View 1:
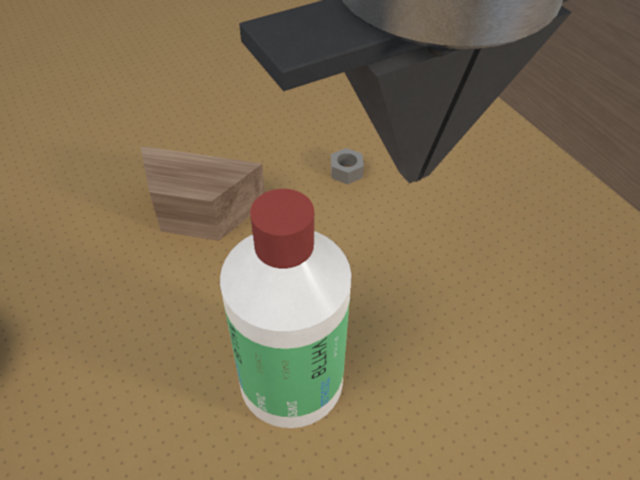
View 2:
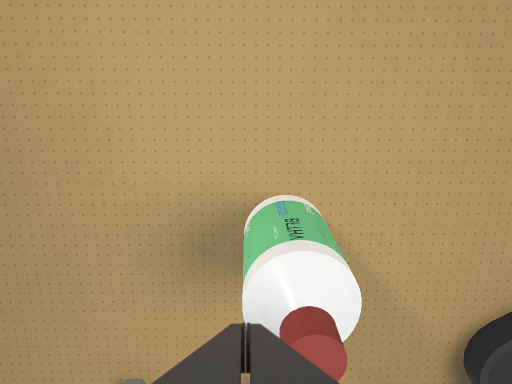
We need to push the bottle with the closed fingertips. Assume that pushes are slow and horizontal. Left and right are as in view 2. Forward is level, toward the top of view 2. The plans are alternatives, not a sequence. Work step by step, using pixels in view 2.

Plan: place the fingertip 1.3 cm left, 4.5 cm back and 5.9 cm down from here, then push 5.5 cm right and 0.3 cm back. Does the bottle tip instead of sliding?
Center of mass: [293, 269]
Path: [217, 341] to [337, 345]
The push is 14.2 cm up, and the edge of the base is 3.2 cm past the center of mass.
Tipping takes table friction over about 0.2, and most tables have more.
Answer: Yes

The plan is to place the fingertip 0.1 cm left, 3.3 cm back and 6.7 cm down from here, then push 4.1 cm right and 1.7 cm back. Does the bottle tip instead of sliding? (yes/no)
Center of mass: [293, 269]
Path: [244, 310] to [329, 340]
The push is 13.4 cm up, and the edge of the base is 3.2 cm past the center of mass.
Tipping takes table friction over about 0.2, and most tables have more.
Answer: yes
